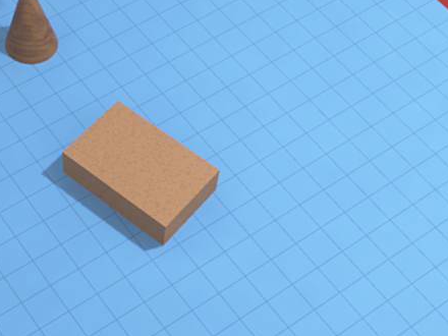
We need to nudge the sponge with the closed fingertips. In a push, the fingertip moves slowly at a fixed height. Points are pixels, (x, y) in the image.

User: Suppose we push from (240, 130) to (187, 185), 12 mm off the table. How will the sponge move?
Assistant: It slides, and turns clockwise by about 20° (seen from above).
